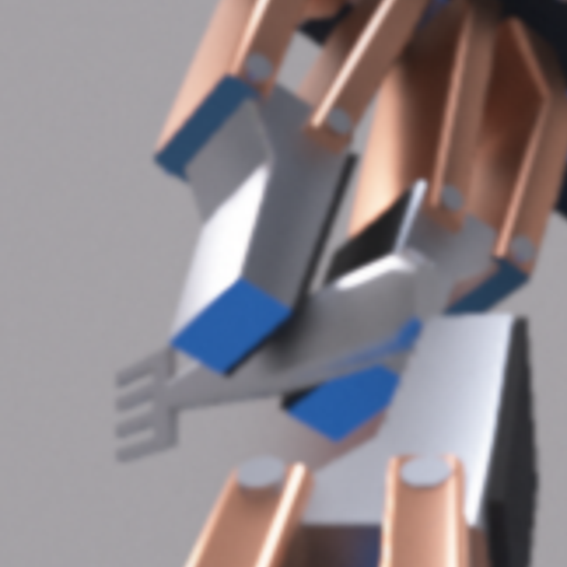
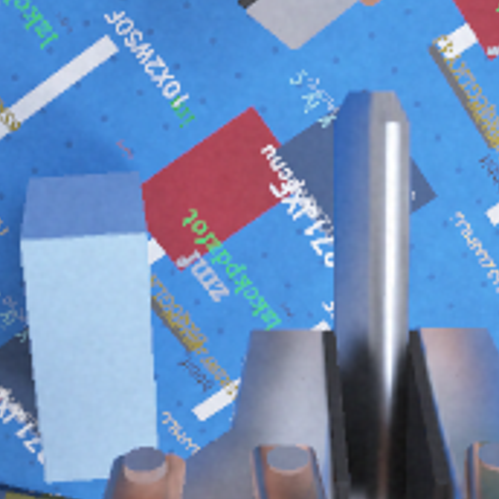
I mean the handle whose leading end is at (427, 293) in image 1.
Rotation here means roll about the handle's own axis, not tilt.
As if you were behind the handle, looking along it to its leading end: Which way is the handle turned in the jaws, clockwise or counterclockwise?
Clockwise

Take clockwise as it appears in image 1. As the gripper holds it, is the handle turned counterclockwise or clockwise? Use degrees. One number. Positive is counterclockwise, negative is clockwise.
28

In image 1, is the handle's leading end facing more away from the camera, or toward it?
Toward

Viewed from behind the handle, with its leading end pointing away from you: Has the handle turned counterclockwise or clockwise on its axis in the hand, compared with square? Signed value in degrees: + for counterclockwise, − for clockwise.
-28
